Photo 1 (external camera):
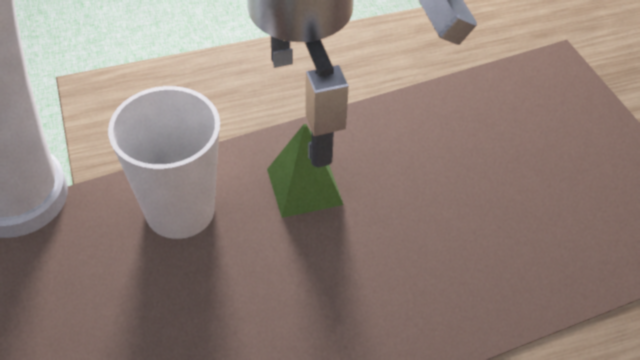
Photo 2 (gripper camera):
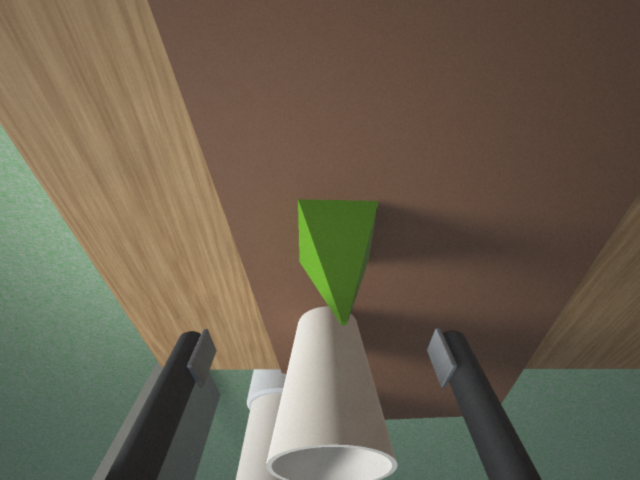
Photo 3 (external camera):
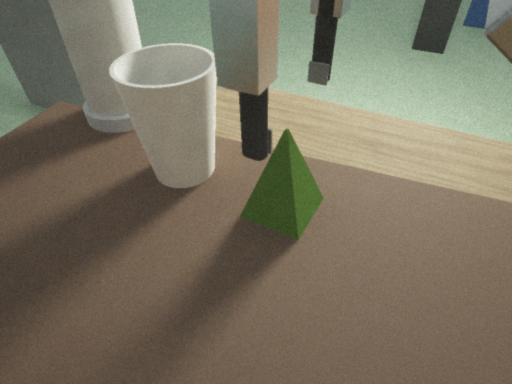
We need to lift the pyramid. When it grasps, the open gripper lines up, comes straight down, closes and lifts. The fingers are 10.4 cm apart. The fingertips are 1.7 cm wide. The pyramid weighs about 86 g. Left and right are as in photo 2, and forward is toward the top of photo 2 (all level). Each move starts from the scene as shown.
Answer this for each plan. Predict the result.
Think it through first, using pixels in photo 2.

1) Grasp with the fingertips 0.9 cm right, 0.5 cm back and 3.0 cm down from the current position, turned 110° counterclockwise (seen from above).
Open fingertips: [302, 229] and [361, 348]
Their height above the table: 6.1 cm
Way in: a finger hits the cup at [364, 447].
Answer: A finger hits the cup on the way in.

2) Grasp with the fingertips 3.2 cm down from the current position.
Open fingertips: [232, 290] and [410, 290]
Their height above the table: 5.9 cm
Way in: clear.
The fingers overlap it by 2.4 cm from their tips.
Width at the pads: 1.7 cm
Once gripped, the pads press on it about 20° from head-on.
Weight: about 86 g
Center of mass: [337, 250], 0.1 cm horizontally from the middle of where it's gripped
The pads can hold that.
Answer: It's held firmly, and lifts cleanly.

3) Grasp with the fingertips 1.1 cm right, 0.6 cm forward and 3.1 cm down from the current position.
Open fingertips: [249, 284] and [433, 283]
Their height above the table: 6.0 cm
Way in: clear.
The fingers overlap it by 2.3 cm from their tips.
Width at the pads: 1.7 cm
Once gripped, the pads press on it about 20° from head-on.
Weight: about 86 g
Center of mass: [337, 250], 0.3 cm horizontally from the middle of where it's gripped
The pads can hold that.
Answer: It's held firmly, and lifts cleanly.

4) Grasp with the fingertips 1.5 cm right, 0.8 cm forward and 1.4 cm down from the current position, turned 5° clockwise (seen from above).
Open fingertips: [247, 300] and [453, 310]
Their height above the table: 7.8 cm
Way in: clear.
The fingers overlap it by 0.5 cm from their tips.
Width at the pads: 0.6 cm
Once gripped, the pads press on it about 20° from head-on.
Weight: about 86 g
Center of mass: [337, 250], 0.1 cm horizontally from the middle of where it's gripped
The pads can hold that.
Answer: It's held firmly, and lifts cleanly.

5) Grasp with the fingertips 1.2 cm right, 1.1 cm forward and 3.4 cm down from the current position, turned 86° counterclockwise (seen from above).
Open fingertips: [334, 330] and [355, 186]
Their height above the table: 5.7 cm
Way in: clear.
The fingers overlap it by 2.6 cm from their tips.
Width at the pads: 1.9 cm
Once gripped, the pads press on it about 20° from head-on.
Weight: about 86 g
Center of mass: [337, 250], 0.0 cm horizontally from the middle of where it's gripped
The pads can hold that.
Answer: It's held firmly, and lifts cleanly.

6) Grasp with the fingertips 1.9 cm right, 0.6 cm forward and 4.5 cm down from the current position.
Open fingertips: [268, 268] and [438, 267]
Their height above the table: 4.6 cm
Way in: clear.
The fingers overlap it by 3.7 cm from their tips.
Width at the pads: 2.6 cm
Once gripped, the pads press on it about 20° from head-on.
Weight: about 86 g
Center of mass: [337, 250], 0.5 cm horizontally from the middle of where it's gripped
The pads can hold that.
Answer: It's held firmly, and lifts cleanly.

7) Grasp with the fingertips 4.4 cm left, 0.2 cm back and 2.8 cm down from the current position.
Open fingertips: [155, 298] and [336, 297]
Their height above the table: 6.3 cm
Way in: a finger hits the pyramid at [341, 324].
Answer: A finger hits the pyramid on the way in.

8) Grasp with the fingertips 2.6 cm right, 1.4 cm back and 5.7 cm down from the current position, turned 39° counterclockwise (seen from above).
Open fingertips: [302, 310] and [428, 239]
Their height above the table: 3.5 cm
Way in: clear.
The fingers overlap it by 2.6 cm from their tips.
They meet a corner or a slope.
That's too steep for friction to hold.
Answer: It slips out as the fingers close.
